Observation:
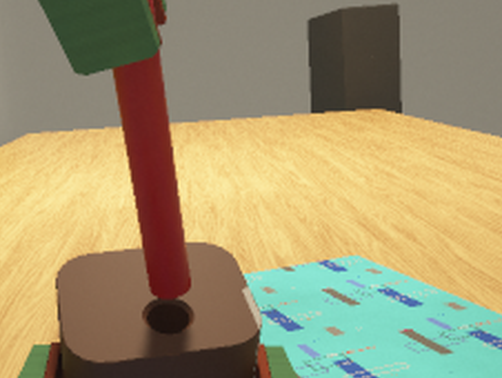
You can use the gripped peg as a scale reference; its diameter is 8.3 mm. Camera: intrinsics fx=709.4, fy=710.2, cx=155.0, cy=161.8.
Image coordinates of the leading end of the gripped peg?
(170, 285)
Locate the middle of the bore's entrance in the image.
(168, 315)
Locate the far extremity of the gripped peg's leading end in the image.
(171, 272)
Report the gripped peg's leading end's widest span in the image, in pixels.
42 px
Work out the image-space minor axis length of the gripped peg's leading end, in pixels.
26 px
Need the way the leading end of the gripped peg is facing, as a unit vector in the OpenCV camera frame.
[0.13, 0.88, 0.46]
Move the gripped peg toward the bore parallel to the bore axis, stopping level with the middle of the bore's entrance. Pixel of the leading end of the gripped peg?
(169, 305)
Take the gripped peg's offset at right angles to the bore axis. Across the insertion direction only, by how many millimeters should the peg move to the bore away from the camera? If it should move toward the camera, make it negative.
-2.9 mm
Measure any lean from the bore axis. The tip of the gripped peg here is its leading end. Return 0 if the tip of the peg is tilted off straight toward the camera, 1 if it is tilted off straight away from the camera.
0
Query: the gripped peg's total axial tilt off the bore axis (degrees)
10°
